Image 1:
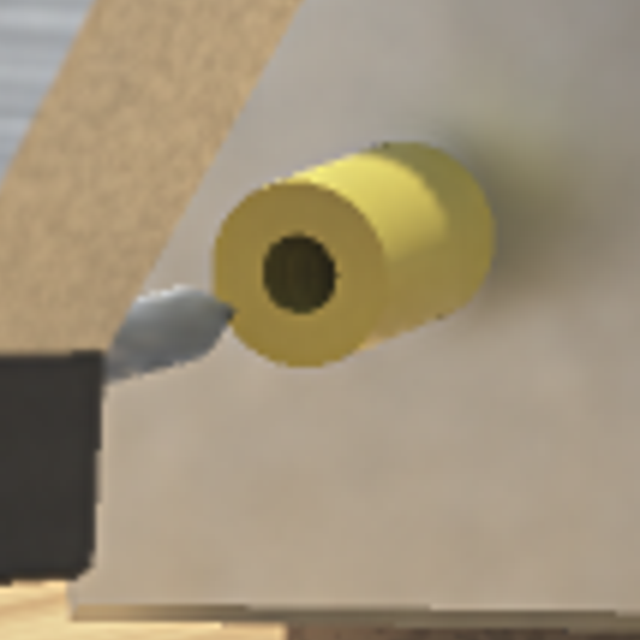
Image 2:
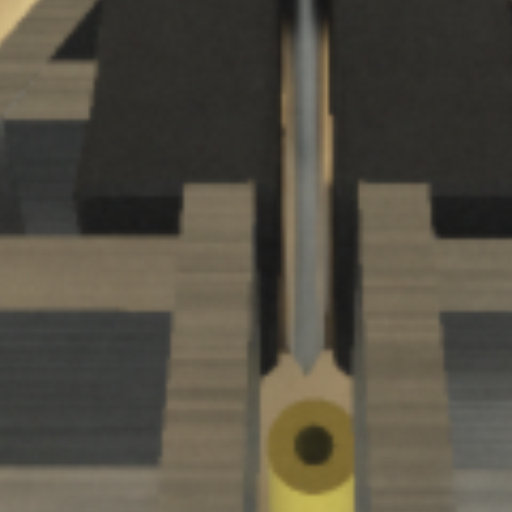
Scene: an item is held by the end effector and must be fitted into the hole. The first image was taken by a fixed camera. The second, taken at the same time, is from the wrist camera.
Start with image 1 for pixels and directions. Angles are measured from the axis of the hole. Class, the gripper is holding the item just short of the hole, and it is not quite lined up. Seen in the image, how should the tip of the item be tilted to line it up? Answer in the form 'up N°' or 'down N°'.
up 2°
